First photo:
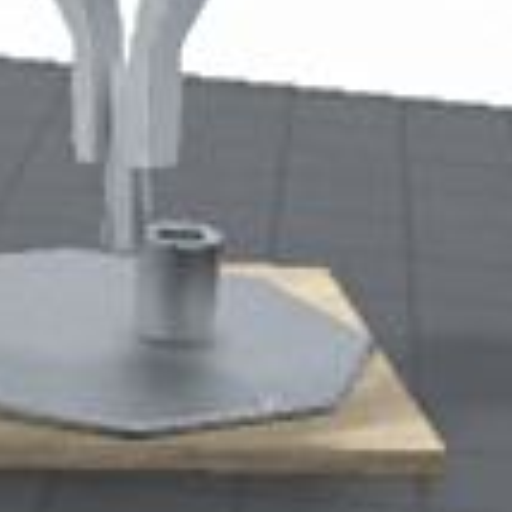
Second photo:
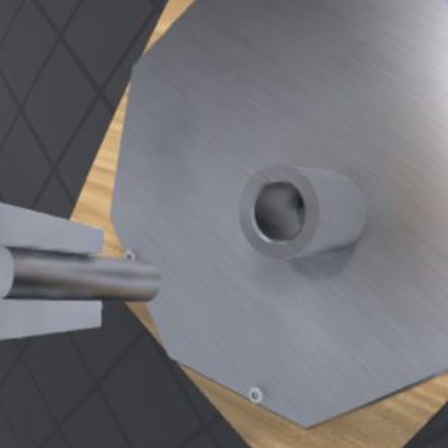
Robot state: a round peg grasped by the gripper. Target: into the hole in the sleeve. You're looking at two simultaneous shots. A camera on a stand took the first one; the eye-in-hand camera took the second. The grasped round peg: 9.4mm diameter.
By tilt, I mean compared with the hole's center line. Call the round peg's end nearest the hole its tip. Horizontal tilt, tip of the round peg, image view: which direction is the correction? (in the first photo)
Left

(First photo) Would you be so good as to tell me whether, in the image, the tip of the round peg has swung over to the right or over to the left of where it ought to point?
It has swung 3.5° over to the right.

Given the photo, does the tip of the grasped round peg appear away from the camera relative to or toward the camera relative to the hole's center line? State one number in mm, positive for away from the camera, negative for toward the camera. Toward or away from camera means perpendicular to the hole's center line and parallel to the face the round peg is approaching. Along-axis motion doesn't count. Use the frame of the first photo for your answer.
-33.4

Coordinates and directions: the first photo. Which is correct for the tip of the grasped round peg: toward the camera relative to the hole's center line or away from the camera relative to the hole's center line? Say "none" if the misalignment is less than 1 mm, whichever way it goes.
Toward

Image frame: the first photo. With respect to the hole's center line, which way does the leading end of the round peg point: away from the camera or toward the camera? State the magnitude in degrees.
Toward, 8.6°

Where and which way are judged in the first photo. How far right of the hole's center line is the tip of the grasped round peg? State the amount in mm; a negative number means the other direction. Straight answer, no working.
-11.5

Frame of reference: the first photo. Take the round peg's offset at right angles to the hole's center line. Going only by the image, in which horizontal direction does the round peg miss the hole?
Leftward

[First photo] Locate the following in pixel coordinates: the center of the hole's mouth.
[180, 234]

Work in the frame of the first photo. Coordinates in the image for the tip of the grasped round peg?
[126, 248]

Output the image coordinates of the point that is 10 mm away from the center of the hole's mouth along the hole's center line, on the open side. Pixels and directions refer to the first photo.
[184, 190]

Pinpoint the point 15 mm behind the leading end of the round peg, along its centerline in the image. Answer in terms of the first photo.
[127, 177]

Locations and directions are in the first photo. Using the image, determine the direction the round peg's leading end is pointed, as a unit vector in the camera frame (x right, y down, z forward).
[-0.03, 0.98, 0.19]

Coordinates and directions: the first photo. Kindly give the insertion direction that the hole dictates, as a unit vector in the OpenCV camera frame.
[-0.10, 0.94, 0.33]

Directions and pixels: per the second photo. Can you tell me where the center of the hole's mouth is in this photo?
[277, 211]

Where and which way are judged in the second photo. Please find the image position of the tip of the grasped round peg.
[145, 281]

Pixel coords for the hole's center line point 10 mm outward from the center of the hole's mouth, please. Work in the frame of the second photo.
[247, 211]

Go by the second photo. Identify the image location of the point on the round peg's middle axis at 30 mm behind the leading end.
[39, 275]

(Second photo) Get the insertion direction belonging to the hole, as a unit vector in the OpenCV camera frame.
[0.64, -0.13, 0.76]

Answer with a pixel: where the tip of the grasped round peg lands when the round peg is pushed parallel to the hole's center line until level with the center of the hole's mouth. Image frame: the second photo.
[161, 279]

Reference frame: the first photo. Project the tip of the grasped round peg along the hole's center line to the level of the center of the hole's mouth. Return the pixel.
[124, 272]
